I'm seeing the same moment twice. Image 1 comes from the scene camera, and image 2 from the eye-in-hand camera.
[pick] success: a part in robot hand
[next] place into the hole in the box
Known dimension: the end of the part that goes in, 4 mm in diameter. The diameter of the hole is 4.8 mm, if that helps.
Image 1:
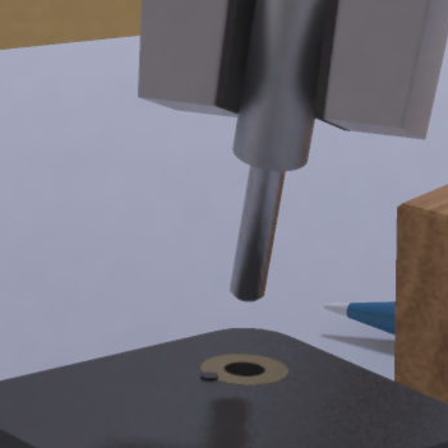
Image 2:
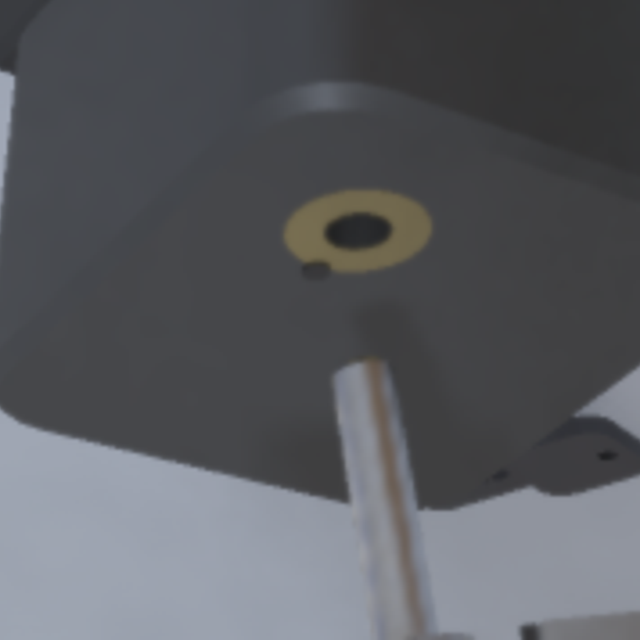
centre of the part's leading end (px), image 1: (246, 295)
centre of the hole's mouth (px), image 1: (244, 369)
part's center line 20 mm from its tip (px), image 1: (273, 137)
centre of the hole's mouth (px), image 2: (358, 231)
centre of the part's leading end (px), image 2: (361, 364)
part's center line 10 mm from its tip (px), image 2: (386, 521)
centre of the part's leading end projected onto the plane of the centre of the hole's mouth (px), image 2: (357, 239)
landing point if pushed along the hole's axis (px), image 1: (241, 372)
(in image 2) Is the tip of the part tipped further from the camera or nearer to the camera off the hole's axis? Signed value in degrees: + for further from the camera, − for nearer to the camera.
-9
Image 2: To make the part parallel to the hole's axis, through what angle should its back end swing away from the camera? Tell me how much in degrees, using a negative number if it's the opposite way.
-9
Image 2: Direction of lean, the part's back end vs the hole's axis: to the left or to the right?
right
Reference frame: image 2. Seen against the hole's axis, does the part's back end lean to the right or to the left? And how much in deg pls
8 degrees right
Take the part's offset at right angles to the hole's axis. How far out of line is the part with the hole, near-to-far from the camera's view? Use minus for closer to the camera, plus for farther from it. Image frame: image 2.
+1 mm
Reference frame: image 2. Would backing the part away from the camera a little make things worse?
Yes
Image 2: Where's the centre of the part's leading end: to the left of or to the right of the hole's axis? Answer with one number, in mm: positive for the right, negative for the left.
0
